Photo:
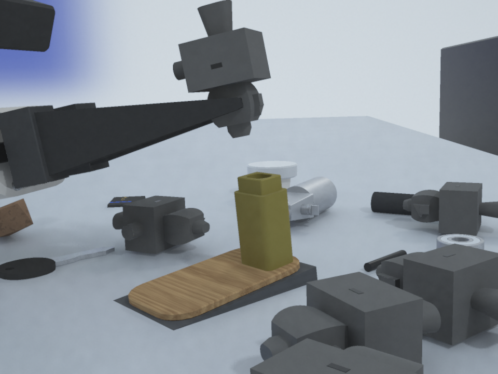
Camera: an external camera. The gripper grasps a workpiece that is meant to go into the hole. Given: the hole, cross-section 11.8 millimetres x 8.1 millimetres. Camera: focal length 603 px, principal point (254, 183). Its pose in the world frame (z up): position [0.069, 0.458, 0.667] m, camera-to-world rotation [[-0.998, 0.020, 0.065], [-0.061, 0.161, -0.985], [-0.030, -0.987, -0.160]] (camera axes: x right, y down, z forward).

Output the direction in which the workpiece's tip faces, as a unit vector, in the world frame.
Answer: [-0.17, 0.04, -0.98]
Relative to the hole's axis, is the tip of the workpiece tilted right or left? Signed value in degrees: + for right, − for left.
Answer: 6
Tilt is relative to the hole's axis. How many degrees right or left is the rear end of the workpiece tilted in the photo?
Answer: 6° left.
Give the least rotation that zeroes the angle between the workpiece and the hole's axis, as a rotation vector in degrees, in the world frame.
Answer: [-6, -6, 1]
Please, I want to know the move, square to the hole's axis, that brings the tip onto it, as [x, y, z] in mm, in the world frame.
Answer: [-5.9, 1.8, 0.3]
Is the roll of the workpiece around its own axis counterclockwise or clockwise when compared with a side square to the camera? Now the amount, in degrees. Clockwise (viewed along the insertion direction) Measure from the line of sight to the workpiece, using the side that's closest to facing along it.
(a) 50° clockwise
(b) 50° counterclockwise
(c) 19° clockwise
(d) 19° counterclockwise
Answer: c
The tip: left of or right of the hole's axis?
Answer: left
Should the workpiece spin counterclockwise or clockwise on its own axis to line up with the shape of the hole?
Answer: clockwise
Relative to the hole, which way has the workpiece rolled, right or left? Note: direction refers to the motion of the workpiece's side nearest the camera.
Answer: right
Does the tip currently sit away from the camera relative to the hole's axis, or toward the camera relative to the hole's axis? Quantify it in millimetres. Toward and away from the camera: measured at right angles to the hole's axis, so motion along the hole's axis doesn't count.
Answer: away, 2.3 mm
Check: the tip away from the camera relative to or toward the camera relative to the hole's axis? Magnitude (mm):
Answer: away, 2.3 mm
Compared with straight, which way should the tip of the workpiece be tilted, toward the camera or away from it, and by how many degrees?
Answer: Away from the camera, 7°
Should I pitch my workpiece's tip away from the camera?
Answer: Yes.
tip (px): (241, 136)
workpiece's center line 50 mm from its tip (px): (216, 16)
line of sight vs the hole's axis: 78°
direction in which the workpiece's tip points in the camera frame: [0.20, 0.97, 0.10]
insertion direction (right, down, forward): [0.10, 0.97, 0.22]
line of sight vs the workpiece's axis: 89°
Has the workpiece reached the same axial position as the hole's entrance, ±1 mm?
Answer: no
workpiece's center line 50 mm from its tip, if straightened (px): (228, 13)
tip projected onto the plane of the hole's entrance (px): (245, 176)
